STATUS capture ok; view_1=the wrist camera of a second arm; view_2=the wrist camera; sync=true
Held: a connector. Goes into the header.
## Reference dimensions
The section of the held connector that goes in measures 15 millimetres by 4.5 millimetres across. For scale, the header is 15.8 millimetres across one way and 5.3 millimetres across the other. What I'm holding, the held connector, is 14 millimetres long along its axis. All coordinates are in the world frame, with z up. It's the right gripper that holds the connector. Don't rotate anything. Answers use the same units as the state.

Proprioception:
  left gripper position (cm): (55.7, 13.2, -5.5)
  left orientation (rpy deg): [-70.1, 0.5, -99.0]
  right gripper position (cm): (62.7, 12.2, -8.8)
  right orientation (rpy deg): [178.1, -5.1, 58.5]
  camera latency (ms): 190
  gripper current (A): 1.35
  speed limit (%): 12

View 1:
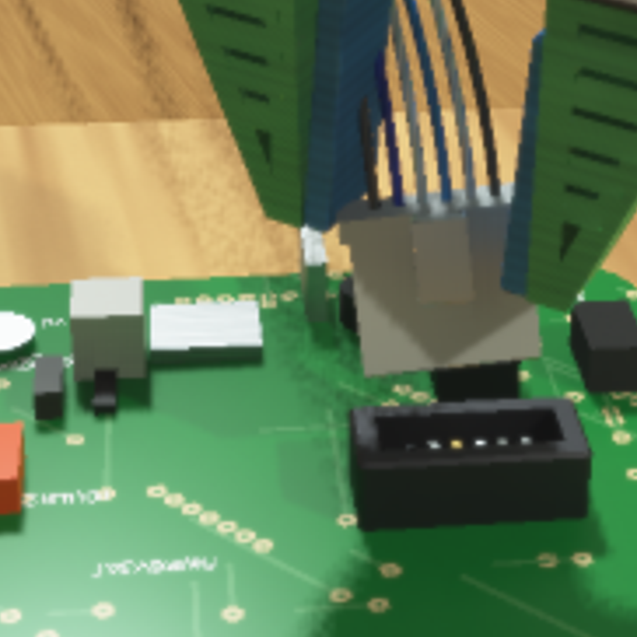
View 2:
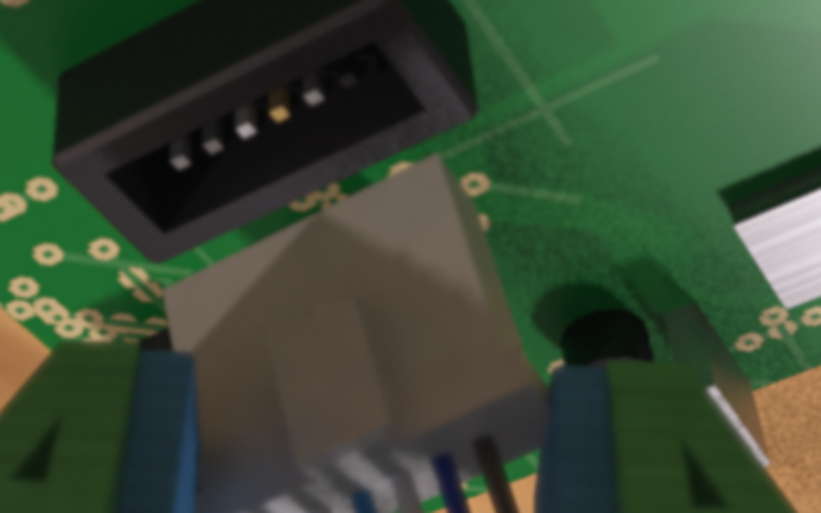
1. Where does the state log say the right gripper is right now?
(62.7, 12.2, -8.8)
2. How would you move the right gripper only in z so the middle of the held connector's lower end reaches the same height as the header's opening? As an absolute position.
(62.7, 12.2, -9.4)
